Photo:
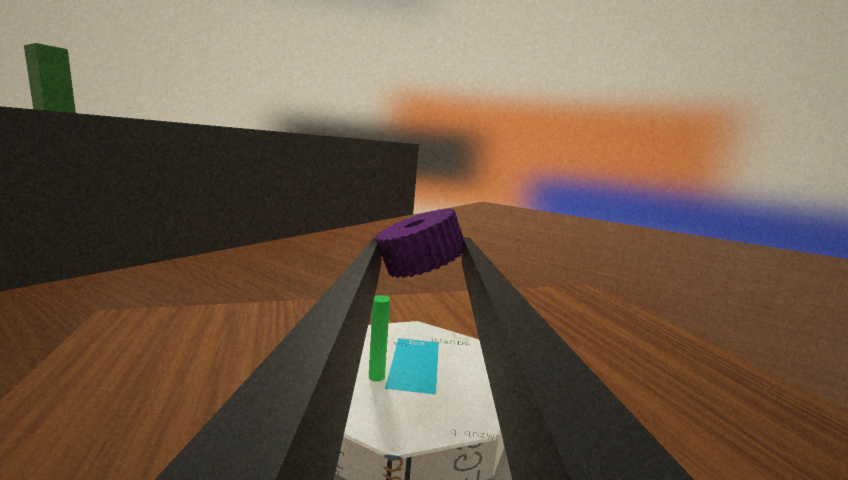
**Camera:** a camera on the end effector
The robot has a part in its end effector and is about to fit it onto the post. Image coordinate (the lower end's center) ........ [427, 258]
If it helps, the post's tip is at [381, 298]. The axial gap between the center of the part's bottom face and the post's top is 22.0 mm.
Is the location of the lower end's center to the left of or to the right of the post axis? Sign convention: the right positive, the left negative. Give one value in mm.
15.6
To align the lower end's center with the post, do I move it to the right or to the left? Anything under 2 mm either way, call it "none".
Left
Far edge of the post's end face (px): [382, 295]
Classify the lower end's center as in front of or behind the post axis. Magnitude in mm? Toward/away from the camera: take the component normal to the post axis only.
14.6 mm in front
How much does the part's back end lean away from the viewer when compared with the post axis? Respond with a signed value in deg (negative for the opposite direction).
-0.6
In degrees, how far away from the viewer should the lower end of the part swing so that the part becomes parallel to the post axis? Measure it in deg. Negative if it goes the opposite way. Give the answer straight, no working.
-0.6
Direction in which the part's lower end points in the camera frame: [0.32, 0.91, 0.25]
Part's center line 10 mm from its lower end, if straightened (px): [429, 230]
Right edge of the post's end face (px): [390, 299]
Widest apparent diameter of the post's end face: 18 px
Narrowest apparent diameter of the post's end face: 7 px
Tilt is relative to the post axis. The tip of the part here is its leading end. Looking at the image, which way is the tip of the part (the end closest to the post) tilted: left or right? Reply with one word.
right
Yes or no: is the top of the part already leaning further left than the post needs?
yes
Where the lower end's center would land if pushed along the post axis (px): [421, 317]
